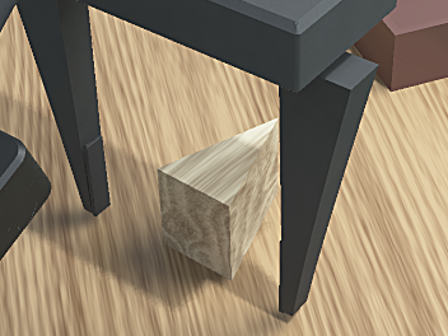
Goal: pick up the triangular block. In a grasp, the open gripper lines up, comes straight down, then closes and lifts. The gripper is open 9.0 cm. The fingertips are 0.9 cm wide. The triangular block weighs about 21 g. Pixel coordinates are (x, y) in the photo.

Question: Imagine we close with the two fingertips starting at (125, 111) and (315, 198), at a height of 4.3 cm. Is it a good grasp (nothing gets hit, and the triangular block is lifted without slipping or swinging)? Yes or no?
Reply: No
